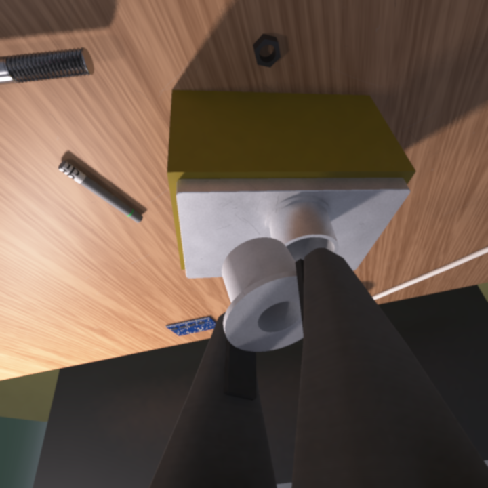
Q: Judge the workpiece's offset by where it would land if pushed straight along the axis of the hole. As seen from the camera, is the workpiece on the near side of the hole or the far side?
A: near

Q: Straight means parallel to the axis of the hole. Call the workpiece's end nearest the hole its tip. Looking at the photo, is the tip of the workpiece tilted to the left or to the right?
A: To the left.

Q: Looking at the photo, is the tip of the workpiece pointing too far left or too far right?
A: It's pointing too far left.

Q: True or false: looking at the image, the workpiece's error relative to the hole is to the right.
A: False

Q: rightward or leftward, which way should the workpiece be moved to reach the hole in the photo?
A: rightward

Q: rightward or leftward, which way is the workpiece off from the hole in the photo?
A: leftward

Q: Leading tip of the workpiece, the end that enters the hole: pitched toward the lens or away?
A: Away
